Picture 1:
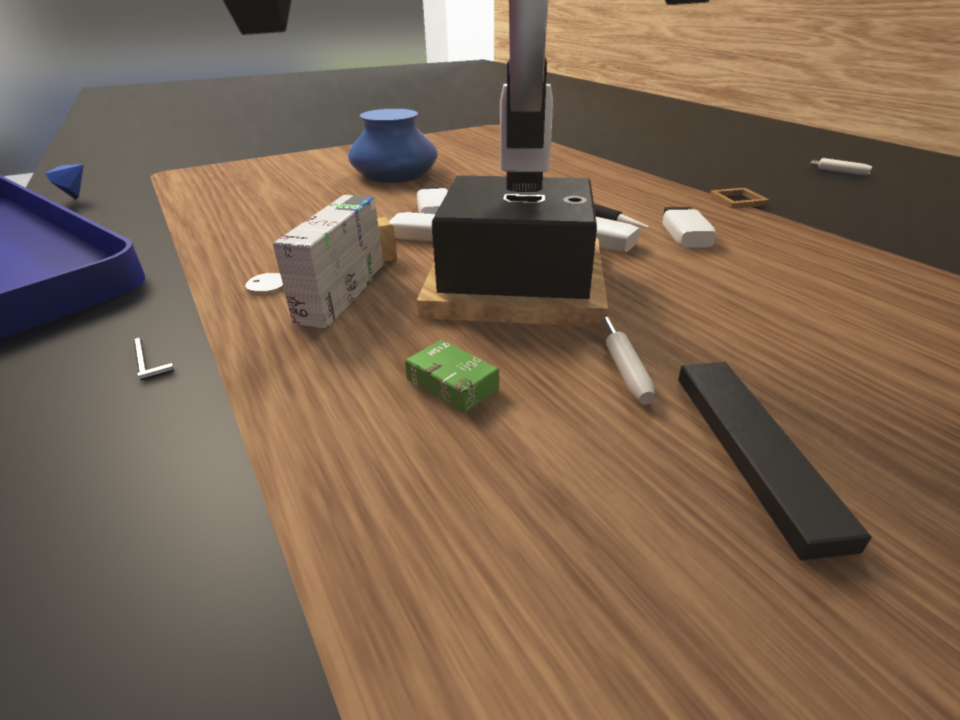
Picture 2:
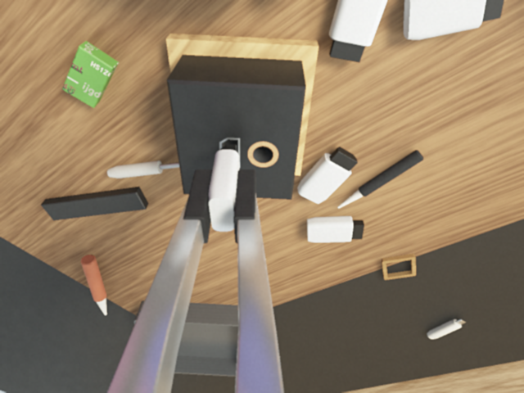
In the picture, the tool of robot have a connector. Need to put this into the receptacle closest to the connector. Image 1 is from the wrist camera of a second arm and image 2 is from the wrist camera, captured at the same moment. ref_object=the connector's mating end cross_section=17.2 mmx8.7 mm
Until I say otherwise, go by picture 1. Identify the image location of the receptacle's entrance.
(524, 198)

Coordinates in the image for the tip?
(524, 189)

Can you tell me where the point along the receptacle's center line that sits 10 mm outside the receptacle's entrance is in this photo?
(524, 177)

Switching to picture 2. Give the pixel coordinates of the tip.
(229, 157)

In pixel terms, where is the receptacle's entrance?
(230, 153)

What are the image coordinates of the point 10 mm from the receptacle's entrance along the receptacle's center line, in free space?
(228, 163)

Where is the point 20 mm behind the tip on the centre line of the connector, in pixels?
(226, 180)

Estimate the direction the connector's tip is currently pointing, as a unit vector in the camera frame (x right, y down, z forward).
[0.00, -0.65, 0.76]

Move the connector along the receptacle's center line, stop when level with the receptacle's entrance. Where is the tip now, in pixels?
(230, 153)

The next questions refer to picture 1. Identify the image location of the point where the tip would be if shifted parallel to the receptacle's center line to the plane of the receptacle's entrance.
(524, 198)

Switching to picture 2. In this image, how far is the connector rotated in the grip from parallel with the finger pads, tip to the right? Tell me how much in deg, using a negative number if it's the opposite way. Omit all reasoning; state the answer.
0
